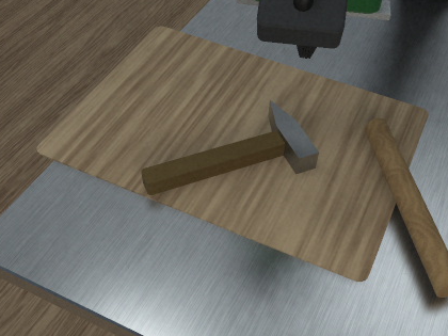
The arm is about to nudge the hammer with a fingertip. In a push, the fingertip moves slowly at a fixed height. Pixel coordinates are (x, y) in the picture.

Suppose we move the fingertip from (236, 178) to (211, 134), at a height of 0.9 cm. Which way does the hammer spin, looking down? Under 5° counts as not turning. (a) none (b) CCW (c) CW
c

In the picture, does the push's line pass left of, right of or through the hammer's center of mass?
Left of it

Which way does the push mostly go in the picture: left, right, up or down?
up
